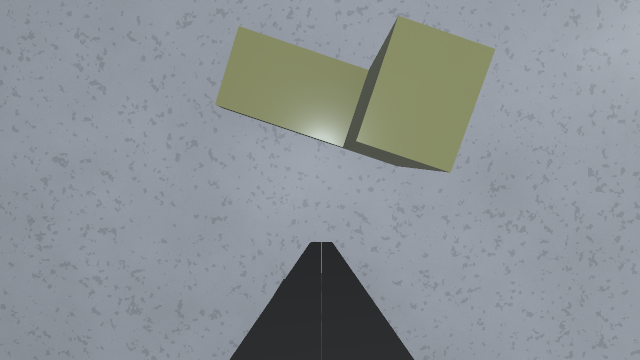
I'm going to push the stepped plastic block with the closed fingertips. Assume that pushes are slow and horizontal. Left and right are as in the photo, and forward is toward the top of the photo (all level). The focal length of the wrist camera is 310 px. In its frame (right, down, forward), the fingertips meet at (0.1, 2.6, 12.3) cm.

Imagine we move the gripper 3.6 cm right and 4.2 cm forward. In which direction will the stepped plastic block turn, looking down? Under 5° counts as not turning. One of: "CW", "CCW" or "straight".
CCW

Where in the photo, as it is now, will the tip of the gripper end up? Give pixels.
(413, 140)
